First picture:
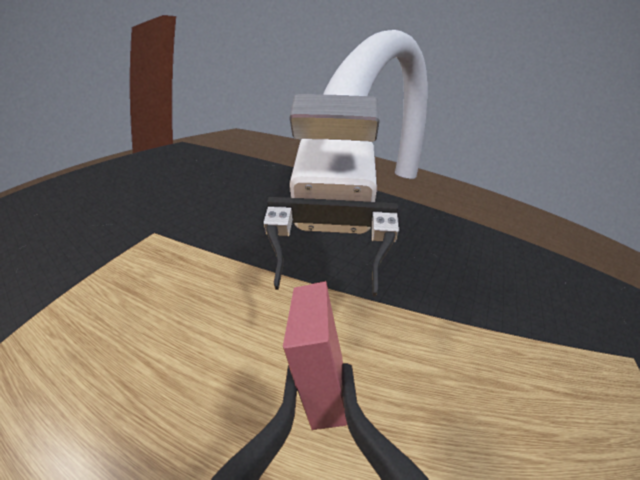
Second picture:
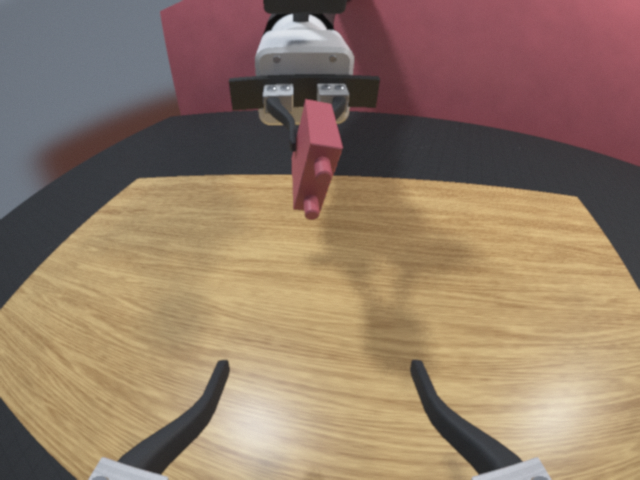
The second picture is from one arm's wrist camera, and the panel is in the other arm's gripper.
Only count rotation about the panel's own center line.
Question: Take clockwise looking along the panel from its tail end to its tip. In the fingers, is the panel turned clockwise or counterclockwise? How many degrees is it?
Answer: 12° counterclockwise
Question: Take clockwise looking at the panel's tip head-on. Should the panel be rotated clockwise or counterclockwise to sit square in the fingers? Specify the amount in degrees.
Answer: 12° counterclockwise
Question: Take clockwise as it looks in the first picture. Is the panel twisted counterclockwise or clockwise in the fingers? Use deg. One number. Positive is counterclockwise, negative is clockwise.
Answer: 12
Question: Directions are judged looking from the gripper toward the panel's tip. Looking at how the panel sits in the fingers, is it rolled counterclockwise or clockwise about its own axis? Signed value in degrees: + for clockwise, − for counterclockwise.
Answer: -12
